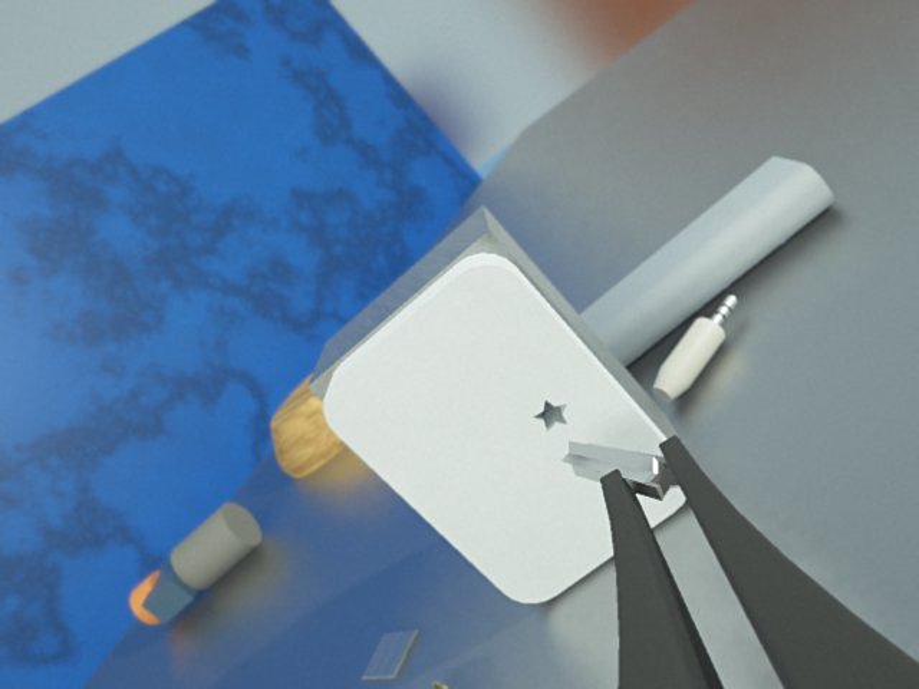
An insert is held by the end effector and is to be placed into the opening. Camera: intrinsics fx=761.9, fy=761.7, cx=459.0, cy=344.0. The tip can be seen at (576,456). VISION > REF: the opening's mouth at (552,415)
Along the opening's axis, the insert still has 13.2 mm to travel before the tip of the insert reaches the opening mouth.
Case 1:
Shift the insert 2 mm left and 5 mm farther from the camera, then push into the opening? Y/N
No. That move goes the wrong way. Swing the insert's tail end 19 degrees left and 18 degrees farther from the camera, pivoting on its tip. Turn it 3 degrees clockwise, as seen from its tail end. Move the insert 2 mm left and 5 mm closer to the camera. Then guide it straight in.
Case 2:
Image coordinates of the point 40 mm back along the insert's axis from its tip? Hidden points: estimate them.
(665,477)
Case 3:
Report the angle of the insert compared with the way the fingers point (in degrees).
26 degrees
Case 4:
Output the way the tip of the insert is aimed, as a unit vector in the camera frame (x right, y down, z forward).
[-0.24, 0.05, 0.97]
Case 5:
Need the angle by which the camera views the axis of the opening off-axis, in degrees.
27 degrees
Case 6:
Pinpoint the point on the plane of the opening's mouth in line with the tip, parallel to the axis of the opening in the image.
(567,429)
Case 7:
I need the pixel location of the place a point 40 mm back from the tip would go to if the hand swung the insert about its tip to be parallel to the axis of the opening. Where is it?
(613,568)
